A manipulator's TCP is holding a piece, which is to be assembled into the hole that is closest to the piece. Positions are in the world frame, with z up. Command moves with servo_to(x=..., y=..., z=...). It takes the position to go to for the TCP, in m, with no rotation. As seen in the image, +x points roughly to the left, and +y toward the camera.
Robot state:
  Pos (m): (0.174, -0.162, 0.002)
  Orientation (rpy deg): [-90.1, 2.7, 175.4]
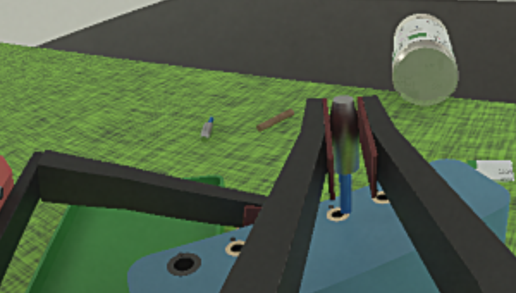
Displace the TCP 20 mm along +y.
servo_to(x=0.174, y=-0.142, z=0.002)
